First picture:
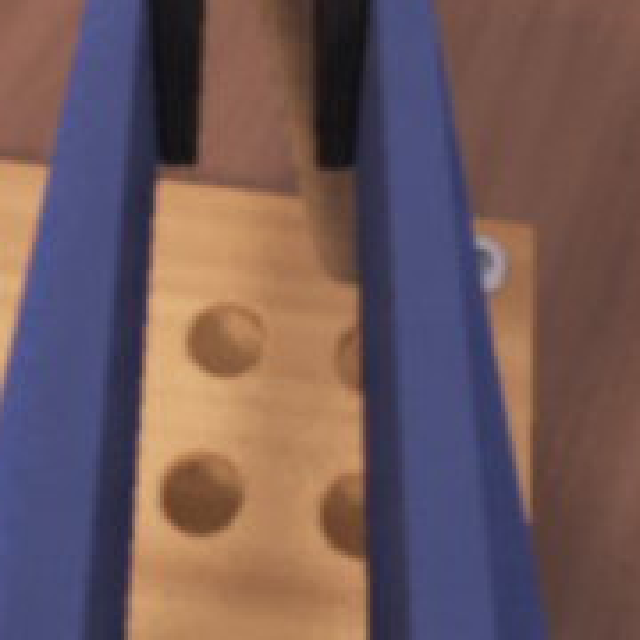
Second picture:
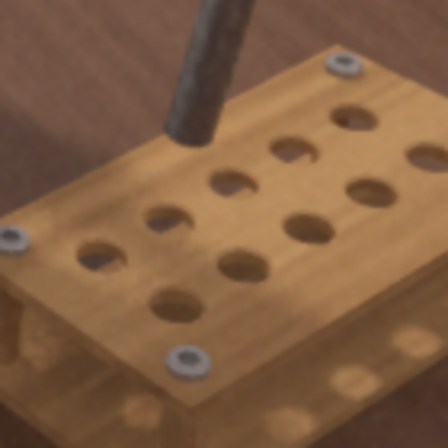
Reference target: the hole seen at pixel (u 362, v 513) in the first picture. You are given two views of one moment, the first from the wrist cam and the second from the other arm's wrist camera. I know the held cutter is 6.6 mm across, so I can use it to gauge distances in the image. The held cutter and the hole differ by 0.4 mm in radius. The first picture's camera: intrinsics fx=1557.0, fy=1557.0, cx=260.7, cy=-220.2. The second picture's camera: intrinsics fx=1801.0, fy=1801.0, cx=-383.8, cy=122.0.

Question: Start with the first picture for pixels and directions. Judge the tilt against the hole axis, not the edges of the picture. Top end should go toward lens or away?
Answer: toward

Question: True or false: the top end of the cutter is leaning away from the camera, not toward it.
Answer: True

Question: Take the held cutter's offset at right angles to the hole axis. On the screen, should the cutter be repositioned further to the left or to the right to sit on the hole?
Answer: It should be repositioned further to the right.

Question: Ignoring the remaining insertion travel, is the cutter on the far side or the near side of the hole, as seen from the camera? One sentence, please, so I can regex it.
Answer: It is on the far side.

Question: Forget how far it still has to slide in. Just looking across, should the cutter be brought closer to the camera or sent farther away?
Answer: closer

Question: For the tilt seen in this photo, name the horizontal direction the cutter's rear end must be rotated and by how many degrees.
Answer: Right, 9°
